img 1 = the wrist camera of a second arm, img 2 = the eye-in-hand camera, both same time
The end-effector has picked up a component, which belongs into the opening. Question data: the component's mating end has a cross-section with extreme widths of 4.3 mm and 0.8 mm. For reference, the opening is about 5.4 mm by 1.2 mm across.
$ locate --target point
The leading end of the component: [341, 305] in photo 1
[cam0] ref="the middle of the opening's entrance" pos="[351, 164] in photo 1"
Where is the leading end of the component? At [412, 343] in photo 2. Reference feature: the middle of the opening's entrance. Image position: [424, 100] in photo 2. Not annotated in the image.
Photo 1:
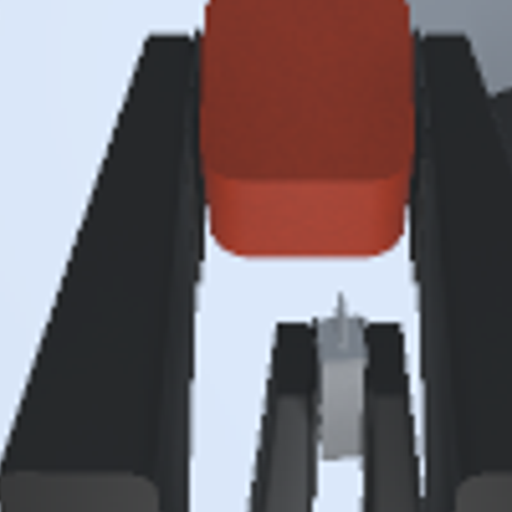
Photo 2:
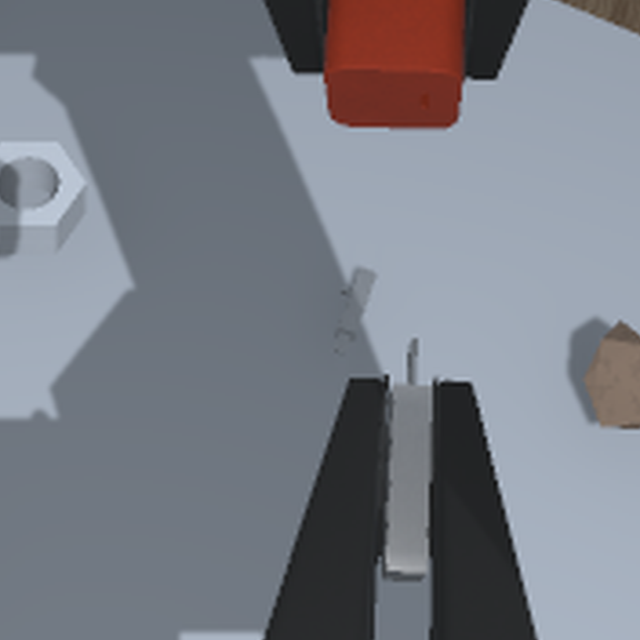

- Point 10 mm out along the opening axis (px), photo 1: [349, 210]
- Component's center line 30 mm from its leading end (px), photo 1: [337, 435]
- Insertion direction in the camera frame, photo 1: [0.00, -0.48, -0.88]
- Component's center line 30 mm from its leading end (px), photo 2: [404, 565]
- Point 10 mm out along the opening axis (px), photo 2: [421, 167]
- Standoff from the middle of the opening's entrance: 34.7 mm
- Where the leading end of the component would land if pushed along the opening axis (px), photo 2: [422, 101]
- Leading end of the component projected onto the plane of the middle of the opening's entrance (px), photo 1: [348, 162]

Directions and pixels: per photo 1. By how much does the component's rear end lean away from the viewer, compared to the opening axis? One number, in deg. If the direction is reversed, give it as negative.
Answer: -10.3

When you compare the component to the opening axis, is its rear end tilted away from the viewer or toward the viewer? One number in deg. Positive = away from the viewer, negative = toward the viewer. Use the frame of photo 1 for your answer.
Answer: -10.3

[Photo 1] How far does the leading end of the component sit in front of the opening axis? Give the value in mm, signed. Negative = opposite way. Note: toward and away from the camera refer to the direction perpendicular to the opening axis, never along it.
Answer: -0.2

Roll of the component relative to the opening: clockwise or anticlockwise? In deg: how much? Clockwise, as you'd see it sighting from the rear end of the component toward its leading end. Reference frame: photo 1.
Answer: Unclear from this view: probably between 23.0 degrees clockwise and 8.0 degrees anticlockwise. I'd look again from closer, or from another side.

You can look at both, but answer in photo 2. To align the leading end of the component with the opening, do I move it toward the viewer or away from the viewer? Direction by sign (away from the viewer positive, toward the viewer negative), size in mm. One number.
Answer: -0.2
